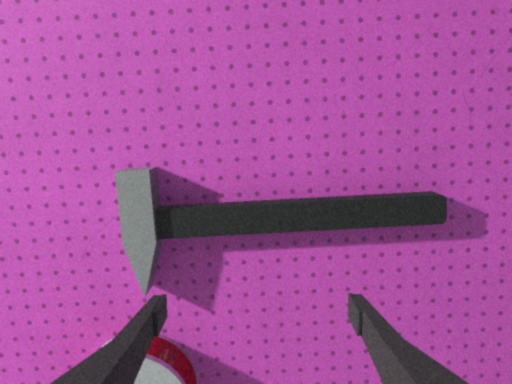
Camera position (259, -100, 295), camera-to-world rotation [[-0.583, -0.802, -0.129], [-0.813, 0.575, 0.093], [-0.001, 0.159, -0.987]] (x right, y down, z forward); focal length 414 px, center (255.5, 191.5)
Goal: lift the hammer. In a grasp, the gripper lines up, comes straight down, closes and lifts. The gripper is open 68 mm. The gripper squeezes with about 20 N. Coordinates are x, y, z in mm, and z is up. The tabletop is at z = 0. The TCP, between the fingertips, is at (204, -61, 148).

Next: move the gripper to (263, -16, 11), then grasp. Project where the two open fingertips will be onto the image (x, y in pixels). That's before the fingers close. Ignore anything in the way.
(106, 191) and (204, 191)

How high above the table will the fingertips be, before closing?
11 mm

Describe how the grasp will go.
It's held firmly, and lifts cleanly.

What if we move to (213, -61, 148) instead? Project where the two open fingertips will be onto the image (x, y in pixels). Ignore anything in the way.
(153, 287) and (334, 286)

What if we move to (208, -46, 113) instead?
(152, 284) and (299, 283)
